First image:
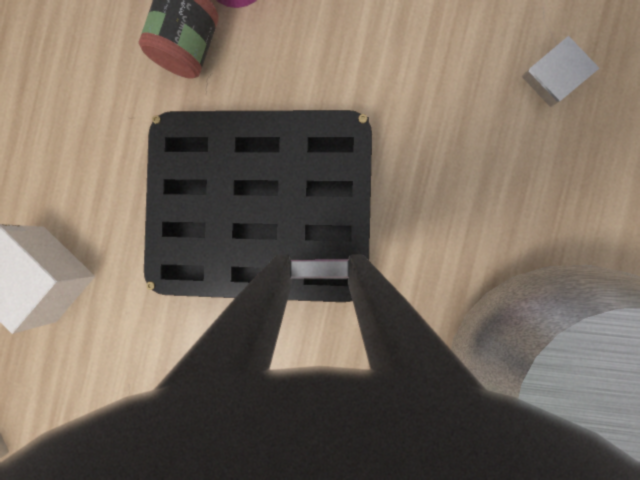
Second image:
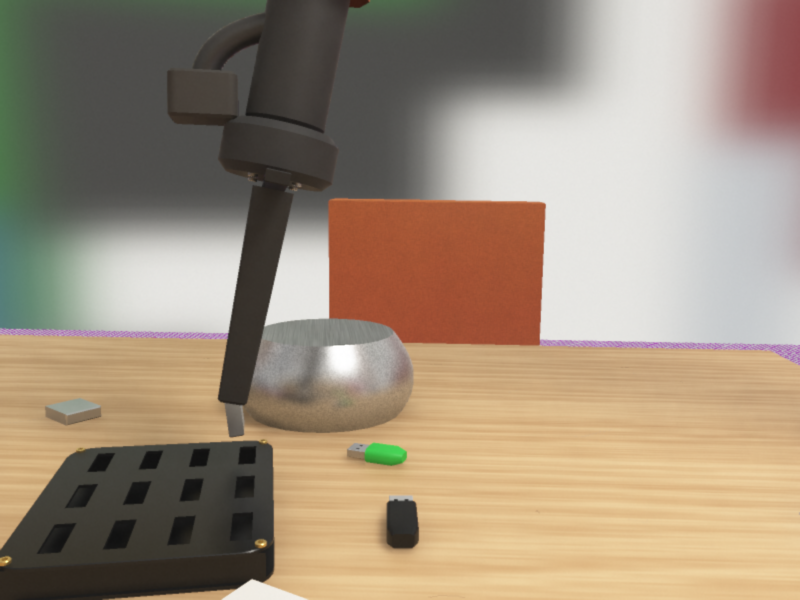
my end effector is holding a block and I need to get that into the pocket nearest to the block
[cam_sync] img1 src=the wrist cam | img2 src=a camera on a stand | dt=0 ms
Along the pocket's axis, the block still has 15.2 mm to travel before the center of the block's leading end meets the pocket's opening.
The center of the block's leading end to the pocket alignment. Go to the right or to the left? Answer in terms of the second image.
right
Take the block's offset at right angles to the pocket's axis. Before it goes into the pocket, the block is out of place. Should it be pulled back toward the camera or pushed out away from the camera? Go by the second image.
Pushed out
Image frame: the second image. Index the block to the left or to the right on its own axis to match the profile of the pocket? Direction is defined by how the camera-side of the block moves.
left
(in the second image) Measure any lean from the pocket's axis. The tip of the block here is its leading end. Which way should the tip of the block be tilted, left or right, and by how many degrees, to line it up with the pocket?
Left, 6 degrees
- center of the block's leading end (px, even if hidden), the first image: (321, 270)
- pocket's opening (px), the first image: (327, 277)
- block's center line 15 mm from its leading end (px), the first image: (320, 269)
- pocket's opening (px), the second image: (247, 455)
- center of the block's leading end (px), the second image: (237, 429)
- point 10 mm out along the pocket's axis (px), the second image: (247, 437)
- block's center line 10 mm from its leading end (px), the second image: (234, 411)
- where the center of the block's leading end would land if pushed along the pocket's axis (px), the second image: (237, 456)
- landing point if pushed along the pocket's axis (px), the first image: (323, 268)
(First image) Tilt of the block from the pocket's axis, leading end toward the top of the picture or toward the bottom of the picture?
down
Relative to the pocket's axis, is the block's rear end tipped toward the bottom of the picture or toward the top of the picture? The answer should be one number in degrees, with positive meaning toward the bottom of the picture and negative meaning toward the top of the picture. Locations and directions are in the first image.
-6
